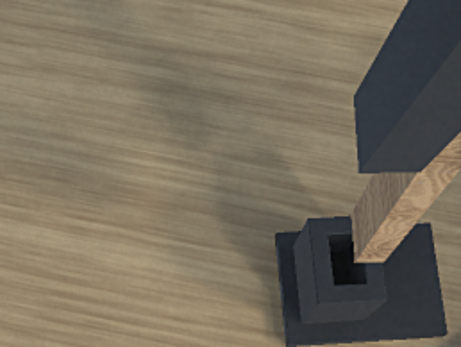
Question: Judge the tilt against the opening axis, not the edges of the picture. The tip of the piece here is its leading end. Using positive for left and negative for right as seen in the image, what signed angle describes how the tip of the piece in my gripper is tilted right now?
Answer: -1.6°
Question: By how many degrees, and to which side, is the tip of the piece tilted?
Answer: 1.6° to the right
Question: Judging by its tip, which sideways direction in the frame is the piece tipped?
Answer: Right
